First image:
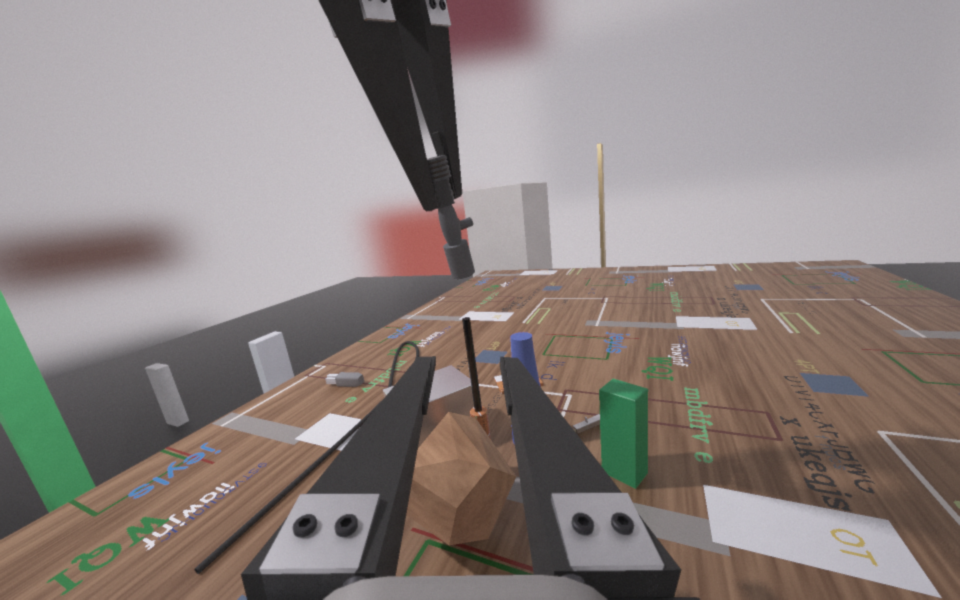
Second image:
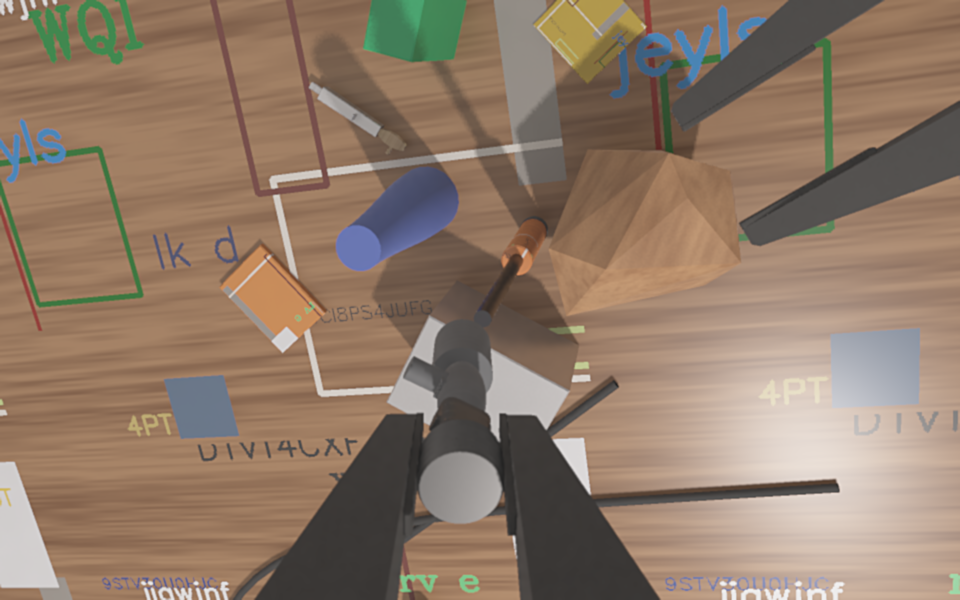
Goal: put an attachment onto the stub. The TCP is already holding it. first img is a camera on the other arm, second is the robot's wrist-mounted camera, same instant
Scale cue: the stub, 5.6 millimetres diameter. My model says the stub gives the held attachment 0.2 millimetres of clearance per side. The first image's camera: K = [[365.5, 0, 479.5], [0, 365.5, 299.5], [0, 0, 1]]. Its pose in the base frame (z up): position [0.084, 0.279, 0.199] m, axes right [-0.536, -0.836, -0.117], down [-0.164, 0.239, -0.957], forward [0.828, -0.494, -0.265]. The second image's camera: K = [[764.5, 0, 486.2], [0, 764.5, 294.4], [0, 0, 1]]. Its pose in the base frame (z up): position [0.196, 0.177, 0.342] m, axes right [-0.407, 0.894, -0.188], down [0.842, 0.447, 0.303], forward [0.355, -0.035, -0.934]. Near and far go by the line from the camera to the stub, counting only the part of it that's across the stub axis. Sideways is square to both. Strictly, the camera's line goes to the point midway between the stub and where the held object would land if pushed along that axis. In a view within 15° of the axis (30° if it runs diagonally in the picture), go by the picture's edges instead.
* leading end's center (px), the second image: (462, 345)
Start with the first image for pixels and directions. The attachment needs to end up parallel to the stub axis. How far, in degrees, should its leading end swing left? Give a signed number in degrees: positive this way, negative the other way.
7
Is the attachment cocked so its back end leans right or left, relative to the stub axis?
left
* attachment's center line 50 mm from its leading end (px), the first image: (441, 195)
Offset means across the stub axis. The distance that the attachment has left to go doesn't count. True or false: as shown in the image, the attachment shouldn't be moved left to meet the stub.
False
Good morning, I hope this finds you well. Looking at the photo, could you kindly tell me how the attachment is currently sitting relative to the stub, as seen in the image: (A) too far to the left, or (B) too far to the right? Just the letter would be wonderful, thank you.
B
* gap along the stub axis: 30.0 mm
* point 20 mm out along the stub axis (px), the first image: (462, 289)
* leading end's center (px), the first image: (463, 274)
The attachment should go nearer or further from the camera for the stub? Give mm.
Further, 2.2 mm.
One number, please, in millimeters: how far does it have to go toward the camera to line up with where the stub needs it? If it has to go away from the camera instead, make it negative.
-2.2 mm
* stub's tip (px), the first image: (466, 318)
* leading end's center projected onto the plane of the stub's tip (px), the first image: (469, 318)
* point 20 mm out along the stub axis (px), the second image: (468, 342)
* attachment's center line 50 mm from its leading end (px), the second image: (461, 434)
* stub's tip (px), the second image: (482, 318)
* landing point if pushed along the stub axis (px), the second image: (483, 309)
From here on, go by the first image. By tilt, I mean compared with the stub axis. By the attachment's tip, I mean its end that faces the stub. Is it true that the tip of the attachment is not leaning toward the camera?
Yes
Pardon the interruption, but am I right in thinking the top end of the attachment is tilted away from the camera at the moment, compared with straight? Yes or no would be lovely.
No
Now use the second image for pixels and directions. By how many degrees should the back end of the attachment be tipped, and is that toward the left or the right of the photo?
11°, toward the left.
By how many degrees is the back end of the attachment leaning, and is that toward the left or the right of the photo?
11°, toward the right.
